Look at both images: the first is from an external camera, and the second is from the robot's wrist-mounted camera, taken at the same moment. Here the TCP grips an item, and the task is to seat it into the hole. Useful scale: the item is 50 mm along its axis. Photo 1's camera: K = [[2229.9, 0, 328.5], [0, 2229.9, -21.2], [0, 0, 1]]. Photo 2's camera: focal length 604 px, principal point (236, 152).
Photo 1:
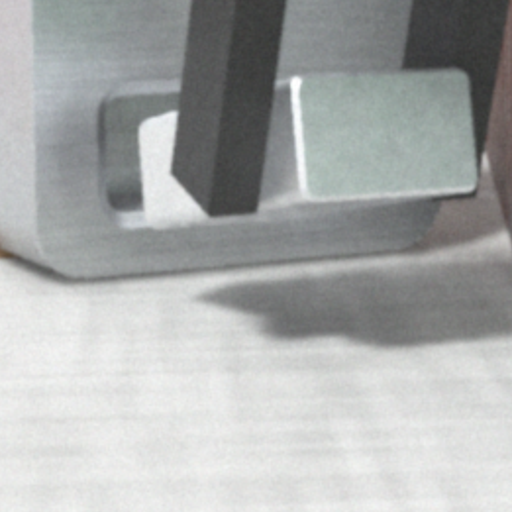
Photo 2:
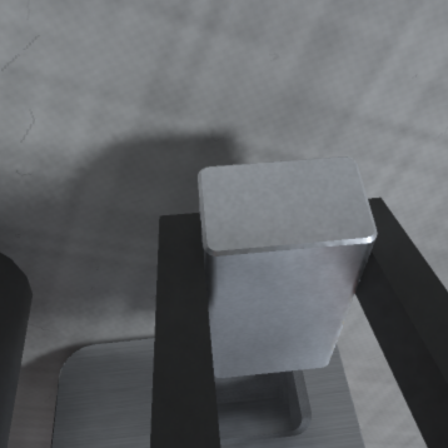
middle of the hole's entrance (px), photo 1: (193, 151)
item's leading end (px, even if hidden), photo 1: (221, 170)
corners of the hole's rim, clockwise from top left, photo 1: (109, 97), (273, 88), (274, 202), (111, 215)
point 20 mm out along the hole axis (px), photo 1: (250, 164)
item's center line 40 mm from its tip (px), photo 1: (352, 141)
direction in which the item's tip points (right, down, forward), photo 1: [-0.44, 0.16, 0.88]
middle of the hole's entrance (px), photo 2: (241, 394)
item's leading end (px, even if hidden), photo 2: (266, 337)
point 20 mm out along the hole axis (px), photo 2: (240, 346)
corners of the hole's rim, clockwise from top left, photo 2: (182, 366), (290, 354), (305, 425), (185, 439)
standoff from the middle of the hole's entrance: 22 mm
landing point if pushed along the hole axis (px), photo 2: (264, 390)
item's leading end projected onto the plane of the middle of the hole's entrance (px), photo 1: (159, 154)
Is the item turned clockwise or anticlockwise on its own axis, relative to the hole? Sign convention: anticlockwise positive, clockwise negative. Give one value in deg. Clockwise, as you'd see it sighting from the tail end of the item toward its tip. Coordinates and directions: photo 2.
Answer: -1
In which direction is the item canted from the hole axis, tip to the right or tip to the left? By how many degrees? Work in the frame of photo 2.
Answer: left, 2°
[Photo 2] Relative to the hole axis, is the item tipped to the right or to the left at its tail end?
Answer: right
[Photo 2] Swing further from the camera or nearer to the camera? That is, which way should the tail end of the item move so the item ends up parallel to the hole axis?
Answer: further
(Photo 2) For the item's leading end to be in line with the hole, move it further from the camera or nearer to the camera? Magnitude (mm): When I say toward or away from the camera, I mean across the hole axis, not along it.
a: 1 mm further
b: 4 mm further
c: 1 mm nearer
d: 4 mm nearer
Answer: c
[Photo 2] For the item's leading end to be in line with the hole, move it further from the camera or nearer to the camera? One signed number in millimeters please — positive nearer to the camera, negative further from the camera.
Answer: +1
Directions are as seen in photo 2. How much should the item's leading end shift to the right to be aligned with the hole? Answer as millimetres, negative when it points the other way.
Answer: -5
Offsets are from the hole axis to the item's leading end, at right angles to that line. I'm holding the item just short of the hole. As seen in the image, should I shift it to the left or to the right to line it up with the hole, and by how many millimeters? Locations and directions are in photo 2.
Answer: To the left, 5 mm
